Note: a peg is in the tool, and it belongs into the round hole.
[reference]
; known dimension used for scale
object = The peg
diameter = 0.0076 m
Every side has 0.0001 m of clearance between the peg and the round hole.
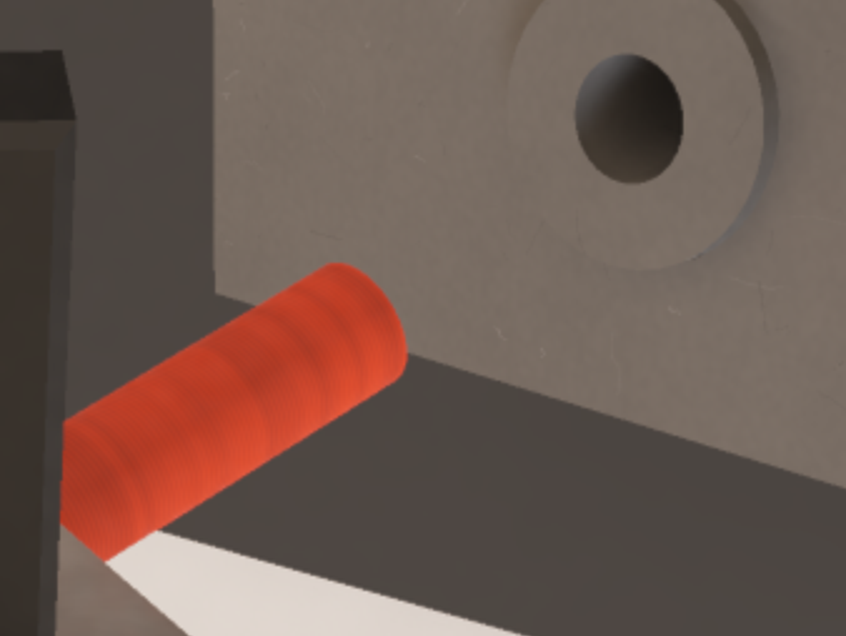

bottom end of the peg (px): (358, 323)
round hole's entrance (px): (628, 119)
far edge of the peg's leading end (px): (321, 332)
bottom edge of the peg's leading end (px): (388, 383)
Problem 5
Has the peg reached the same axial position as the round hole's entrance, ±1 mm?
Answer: no
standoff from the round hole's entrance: 24.1 mm
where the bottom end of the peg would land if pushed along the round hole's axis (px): (632, 223)
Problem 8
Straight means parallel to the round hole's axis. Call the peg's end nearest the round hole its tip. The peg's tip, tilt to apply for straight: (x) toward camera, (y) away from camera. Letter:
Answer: y
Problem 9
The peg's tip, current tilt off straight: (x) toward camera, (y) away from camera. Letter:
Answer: x
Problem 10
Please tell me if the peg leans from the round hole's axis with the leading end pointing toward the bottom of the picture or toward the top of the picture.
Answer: up
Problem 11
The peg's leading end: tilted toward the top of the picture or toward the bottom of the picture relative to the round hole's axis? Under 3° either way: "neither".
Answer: up
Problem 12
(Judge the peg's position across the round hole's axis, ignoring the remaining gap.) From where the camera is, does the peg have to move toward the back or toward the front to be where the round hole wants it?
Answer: front
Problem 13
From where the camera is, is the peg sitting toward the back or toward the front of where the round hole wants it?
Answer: back
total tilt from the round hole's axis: 14.6°
